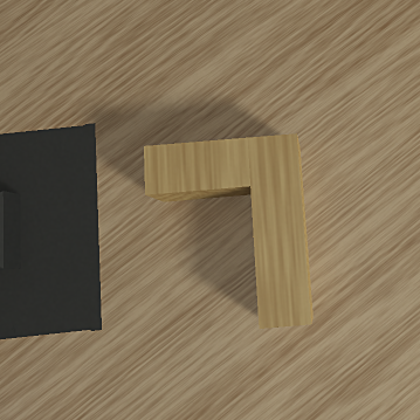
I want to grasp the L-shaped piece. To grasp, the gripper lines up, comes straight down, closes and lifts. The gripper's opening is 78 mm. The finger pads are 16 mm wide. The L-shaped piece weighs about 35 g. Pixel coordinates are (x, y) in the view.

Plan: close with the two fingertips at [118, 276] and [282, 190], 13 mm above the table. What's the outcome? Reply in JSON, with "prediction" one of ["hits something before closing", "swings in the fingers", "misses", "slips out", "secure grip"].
{"prediction": "hits something before closing"}
